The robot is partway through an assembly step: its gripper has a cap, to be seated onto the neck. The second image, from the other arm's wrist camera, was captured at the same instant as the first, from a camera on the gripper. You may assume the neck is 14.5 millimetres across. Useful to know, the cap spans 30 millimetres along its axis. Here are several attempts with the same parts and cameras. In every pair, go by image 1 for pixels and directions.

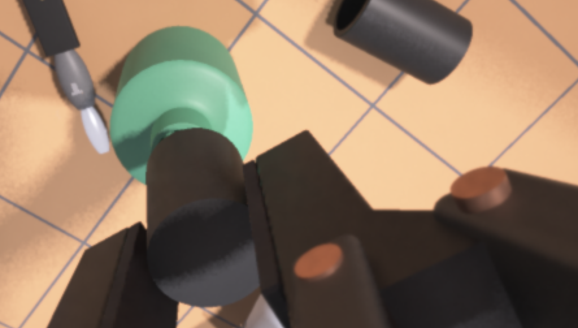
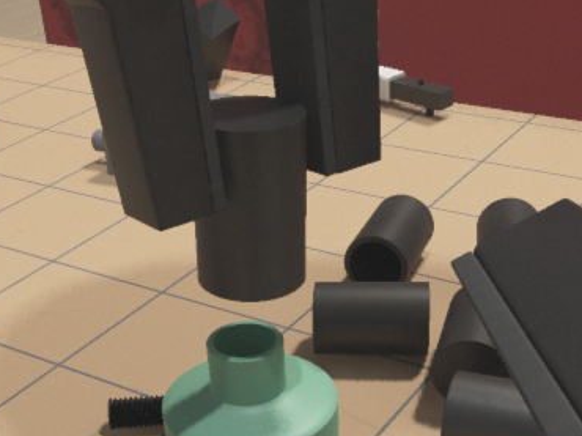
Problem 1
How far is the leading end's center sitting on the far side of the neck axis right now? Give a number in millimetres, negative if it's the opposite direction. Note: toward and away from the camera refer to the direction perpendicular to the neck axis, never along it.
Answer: -1

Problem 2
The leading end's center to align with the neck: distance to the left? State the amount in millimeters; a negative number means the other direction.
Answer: 2

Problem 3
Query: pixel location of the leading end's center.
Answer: (195, 173)

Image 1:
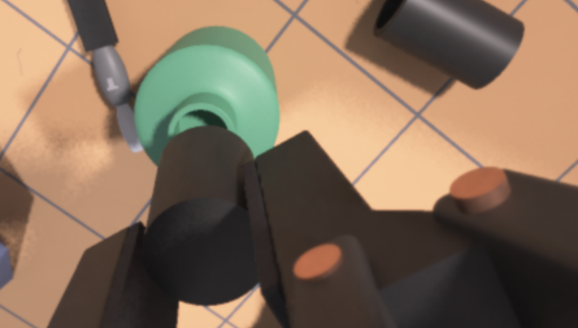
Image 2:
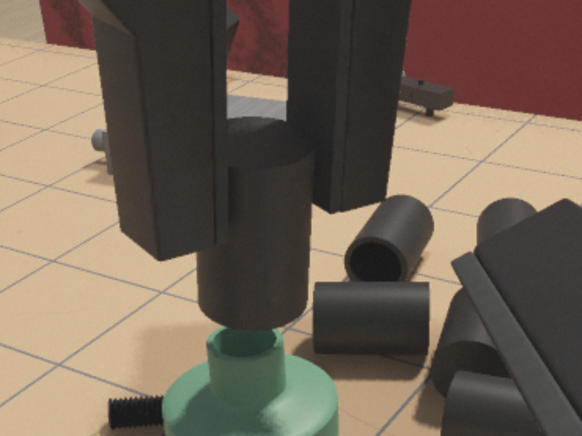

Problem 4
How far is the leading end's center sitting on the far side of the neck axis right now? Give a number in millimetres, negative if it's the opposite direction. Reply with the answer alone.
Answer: 3

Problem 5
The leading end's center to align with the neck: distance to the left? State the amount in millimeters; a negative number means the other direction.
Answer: 3

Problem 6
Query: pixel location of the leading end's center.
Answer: (207, 171)

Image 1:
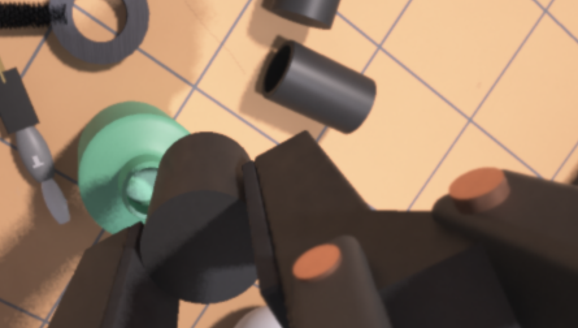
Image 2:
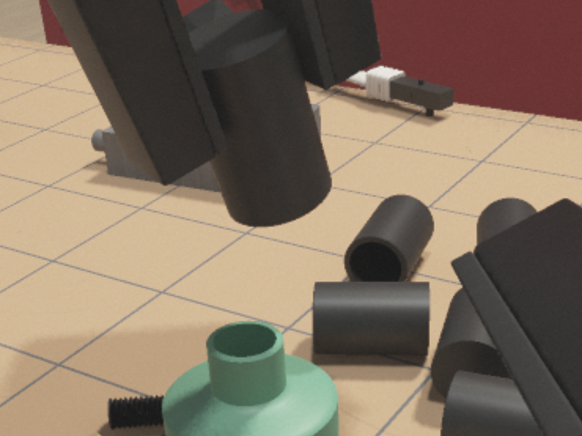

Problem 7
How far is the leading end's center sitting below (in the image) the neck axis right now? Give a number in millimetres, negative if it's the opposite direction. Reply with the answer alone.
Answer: -8

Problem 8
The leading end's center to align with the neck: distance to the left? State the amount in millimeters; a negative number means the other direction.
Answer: 8

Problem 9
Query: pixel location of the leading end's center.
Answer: (206, 178)

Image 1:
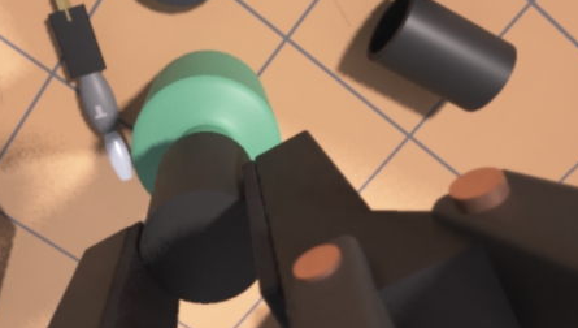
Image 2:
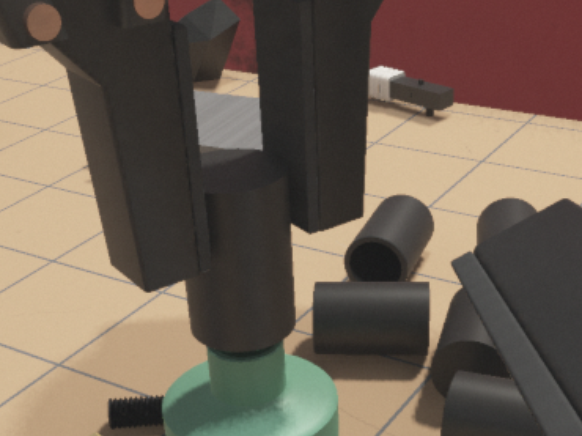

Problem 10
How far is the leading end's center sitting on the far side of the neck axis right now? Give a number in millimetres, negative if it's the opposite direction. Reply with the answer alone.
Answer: 0

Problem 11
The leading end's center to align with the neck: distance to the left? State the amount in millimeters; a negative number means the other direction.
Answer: 0

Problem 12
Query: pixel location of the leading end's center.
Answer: (206, 178)

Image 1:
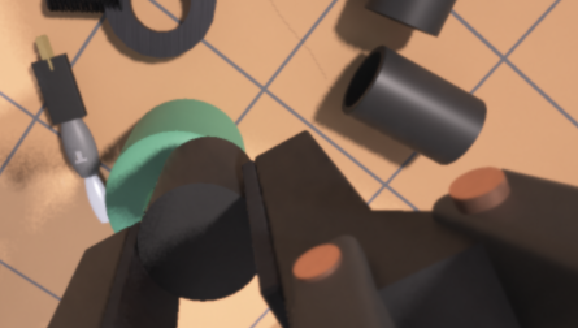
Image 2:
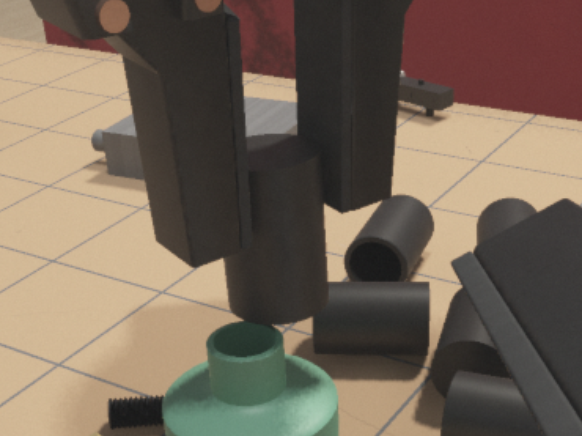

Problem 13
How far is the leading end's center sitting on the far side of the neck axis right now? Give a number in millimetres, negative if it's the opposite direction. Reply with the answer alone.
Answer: -11

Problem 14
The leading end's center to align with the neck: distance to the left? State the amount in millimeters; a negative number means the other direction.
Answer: 6

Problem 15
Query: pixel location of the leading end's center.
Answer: (208, 183)

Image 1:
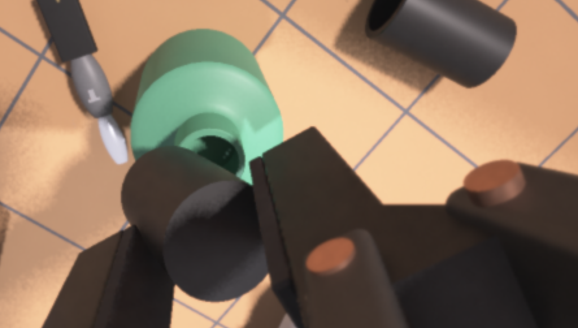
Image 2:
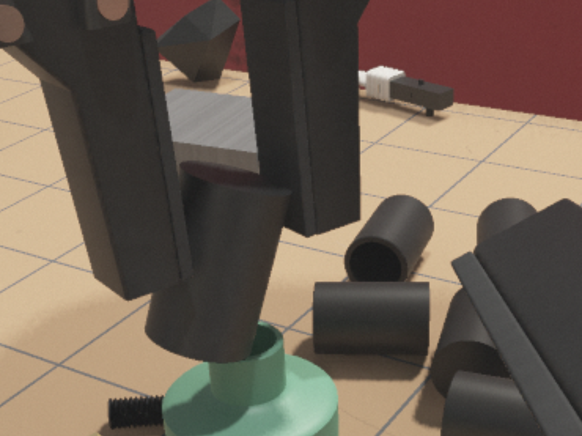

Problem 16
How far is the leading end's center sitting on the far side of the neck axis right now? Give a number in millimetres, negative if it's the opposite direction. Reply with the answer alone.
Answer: 5

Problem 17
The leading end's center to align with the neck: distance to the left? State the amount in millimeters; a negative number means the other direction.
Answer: -8

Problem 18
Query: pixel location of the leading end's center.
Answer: (168, 193)
